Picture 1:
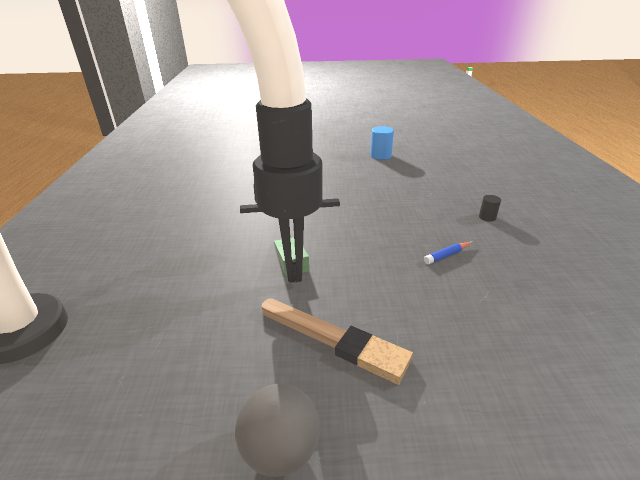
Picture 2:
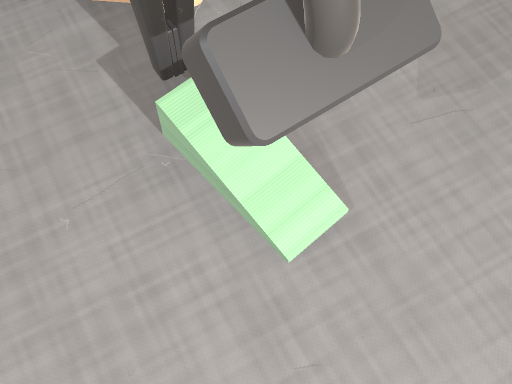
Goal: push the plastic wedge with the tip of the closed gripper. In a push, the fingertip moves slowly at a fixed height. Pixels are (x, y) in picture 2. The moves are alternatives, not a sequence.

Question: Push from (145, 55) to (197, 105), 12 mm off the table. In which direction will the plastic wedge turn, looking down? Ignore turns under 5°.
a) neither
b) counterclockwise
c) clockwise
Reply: a

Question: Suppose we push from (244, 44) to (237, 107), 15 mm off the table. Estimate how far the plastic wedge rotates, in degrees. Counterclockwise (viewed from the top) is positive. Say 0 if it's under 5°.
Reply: 15

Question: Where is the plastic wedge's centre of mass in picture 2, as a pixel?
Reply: (235, 146)

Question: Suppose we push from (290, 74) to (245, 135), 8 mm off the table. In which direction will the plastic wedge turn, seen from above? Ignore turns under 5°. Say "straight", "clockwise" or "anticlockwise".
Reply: straight
